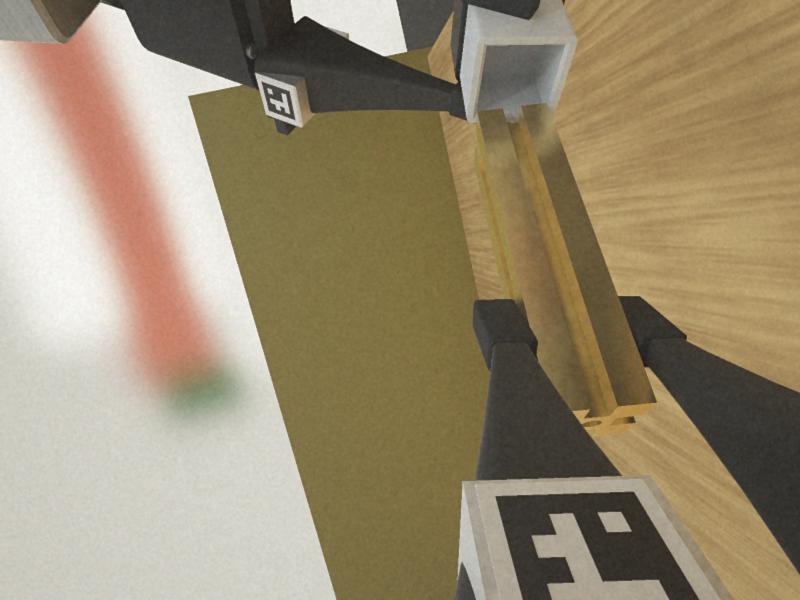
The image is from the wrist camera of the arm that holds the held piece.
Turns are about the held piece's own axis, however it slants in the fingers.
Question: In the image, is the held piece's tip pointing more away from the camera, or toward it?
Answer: Away
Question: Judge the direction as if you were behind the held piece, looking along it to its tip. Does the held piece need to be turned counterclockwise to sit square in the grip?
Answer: No
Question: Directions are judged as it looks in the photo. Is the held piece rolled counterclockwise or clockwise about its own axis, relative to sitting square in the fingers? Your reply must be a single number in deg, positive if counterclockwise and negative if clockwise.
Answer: 5
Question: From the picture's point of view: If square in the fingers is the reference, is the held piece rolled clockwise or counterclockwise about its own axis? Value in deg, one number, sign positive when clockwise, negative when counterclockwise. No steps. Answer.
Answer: -5
